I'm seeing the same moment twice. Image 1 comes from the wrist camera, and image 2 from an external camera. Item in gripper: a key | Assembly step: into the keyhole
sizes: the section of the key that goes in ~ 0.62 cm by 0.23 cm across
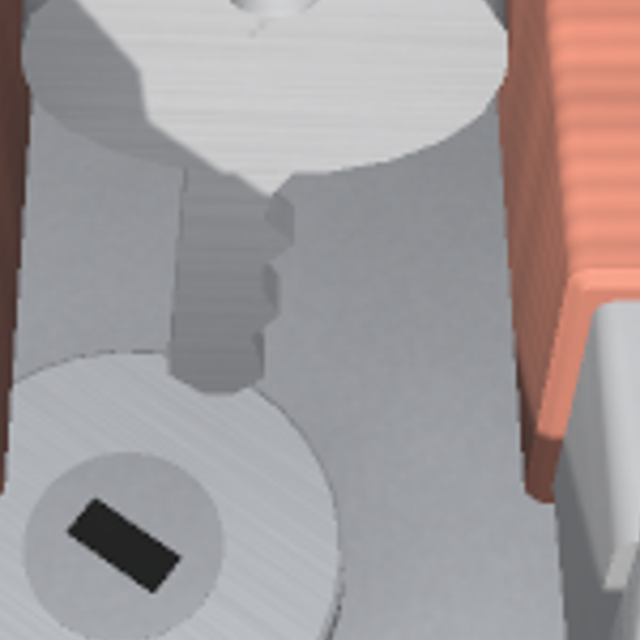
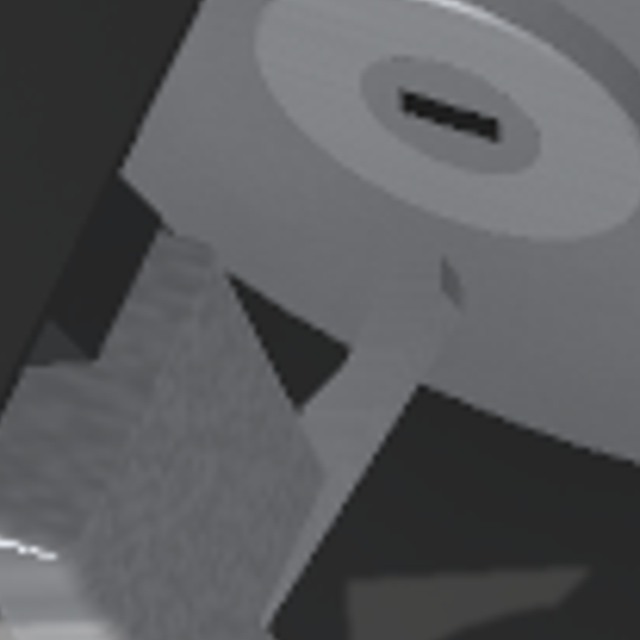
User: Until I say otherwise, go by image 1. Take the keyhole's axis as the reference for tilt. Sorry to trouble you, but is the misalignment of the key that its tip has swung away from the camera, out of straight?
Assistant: Yes
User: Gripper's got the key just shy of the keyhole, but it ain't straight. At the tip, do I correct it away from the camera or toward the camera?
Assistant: Toward
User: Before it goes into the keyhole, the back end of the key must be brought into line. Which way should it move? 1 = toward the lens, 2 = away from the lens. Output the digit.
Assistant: 2
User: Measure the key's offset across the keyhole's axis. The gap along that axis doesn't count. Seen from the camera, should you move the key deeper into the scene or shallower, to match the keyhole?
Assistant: Shallower
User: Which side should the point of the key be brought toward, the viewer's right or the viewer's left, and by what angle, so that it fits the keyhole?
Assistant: The viewer's right, 3°
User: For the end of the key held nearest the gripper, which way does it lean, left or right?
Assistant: right
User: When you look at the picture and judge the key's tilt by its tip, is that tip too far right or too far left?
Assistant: The tip is too far left.
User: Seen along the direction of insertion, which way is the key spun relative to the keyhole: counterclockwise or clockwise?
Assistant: It's spun counterclockwise.
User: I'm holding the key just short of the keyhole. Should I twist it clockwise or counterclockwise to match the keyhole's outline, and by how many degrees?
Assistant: Clockwise, 36 degrees.
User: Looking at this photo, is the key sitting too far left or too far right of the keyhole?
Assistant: It's sitting too far right.
